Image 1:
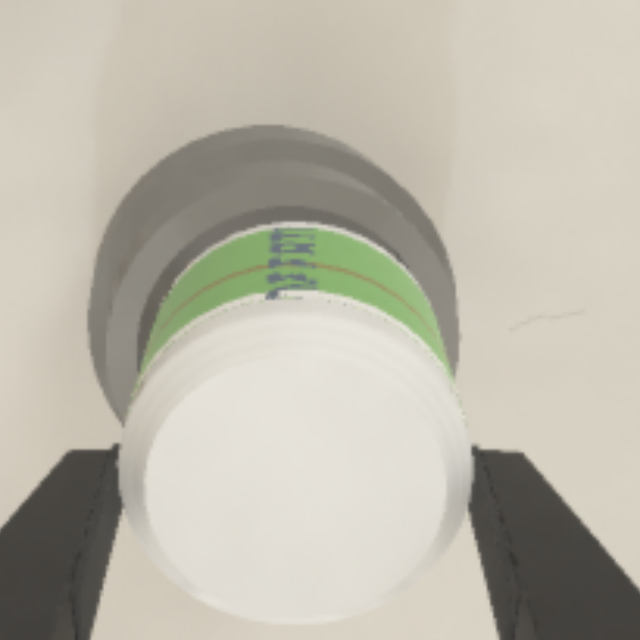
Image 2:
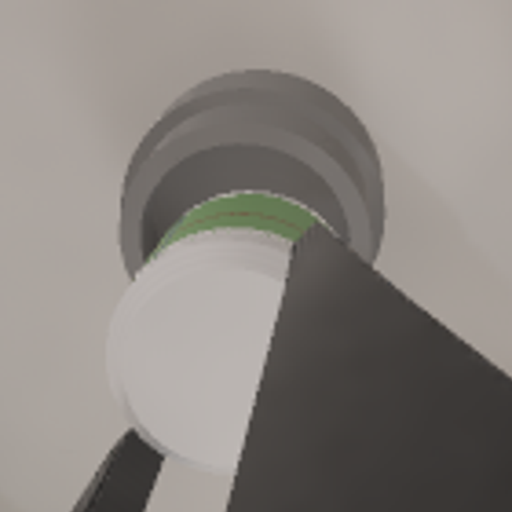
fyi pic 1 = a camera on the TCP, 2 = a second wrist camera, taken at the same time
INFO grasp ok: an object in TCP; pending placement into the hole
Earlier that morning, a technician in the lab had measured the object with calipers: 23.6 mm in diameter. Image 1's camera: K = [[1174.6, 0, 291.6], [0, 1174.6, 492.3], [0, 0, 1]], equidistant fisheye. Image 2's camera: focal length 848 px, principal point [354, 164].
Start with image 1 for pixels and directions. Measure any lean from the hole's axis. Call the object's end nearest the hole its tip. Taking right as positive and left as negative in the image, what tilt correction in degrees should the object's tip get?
-8°

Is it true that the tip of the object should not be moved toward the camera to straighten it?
Yes

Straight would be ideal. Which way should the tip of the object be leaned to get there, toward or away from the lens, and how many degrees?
Away from the lens, 2°

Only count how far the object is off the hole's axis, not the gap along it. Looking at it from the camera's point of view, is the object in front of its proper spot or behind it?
front
